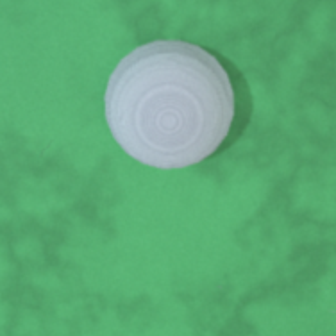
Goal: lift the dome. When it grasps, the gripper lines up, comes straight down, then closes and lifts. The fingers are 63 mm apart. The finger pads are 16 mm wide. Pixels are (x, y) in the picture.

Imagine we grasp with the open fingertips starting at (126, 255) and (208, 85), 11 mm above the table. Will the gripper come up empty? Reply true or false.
true
